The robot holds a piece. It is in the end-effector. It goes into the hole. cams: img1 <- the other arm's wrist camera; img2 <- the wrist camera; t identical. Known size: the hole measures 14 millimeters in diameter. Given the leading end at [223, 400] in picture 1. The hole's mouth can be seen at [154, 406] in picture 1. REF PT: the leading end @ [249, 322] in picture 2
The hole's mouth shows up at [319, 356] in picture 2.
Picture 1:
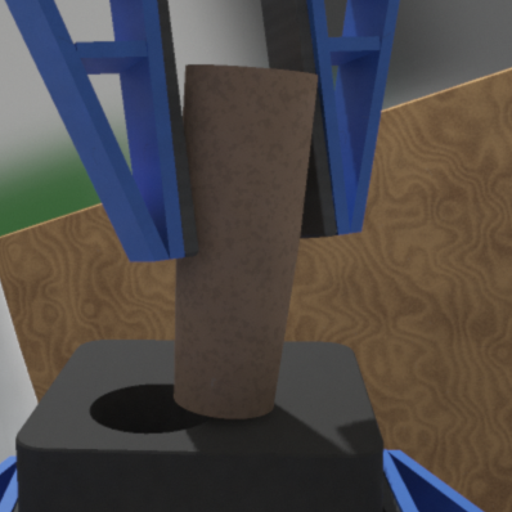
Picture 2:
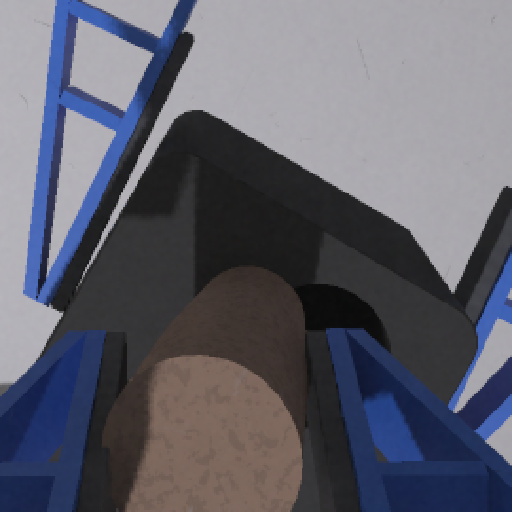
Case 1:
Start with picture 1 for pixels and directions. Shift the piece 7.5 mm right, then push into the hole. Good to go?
Not yet. That move goes the wrong way. Swing the piece's rear end 5 degrees left and 2 degrees to the near side, pivoting on its leading end. Shift the piece 7.5 mm left. Then slide it straight in.

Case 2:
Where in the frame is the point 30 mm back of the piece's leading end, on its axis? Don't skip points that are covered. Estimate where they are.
[247, 123]

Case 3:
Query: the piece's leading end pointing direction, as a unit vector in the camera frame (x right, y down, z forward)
[-0.08, 0.99, 0.08]

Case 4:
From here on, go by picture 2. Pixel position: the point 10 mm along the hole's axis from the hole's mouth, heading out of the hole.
[326, 389]

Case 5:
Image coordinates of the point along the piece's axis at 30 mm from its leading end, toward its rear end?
[210, 429]

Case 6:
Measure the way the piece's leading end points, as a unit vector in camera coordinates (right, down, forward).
[0.15, 0.04, 0.99]

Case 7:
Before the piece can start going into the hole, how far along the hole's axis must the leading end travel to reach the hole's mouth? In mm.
0.7 mm

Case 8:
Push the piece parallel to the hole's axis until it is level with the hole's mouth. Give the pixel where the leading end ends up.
[249, 320]

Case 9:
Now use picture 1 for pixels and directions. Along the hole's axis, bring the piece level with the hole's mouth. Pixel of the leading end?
[223, 406]

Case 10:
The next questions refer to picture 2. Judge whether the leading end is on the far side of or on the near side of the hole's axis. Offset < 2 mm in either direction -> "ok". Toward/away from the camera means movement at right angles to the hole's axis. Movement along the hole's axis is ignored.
near side
